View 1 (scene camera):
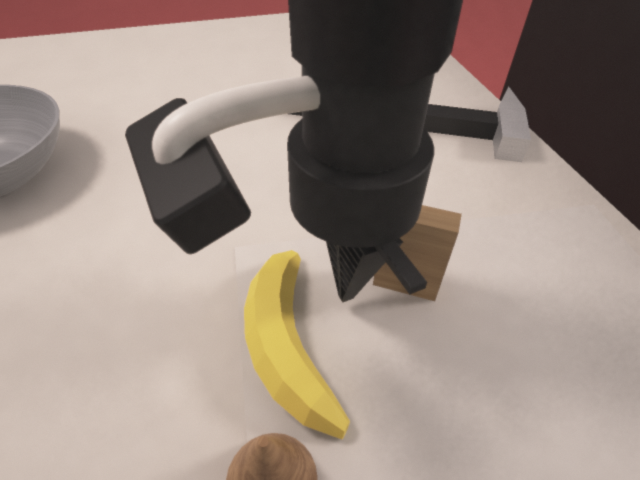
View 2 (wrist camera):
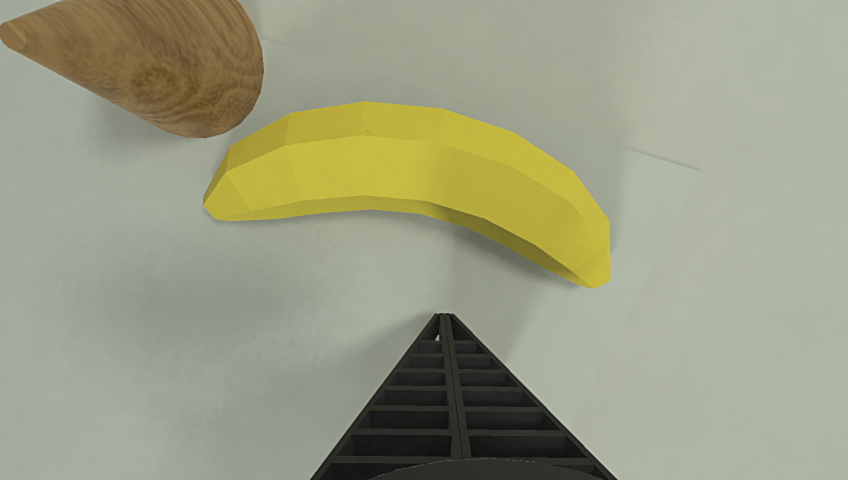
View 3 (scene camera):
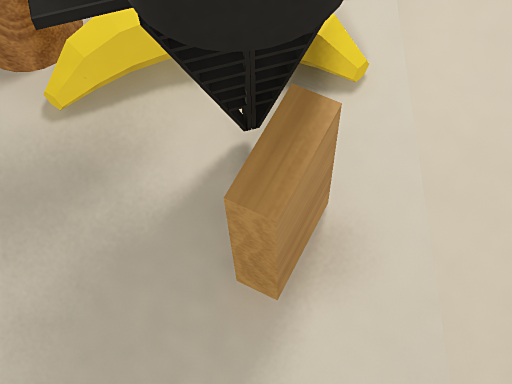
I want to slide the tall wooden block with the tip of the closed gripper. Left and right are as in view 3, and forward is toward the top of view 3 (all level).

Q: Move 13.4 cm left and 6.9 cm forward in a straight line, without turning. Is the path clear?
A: No
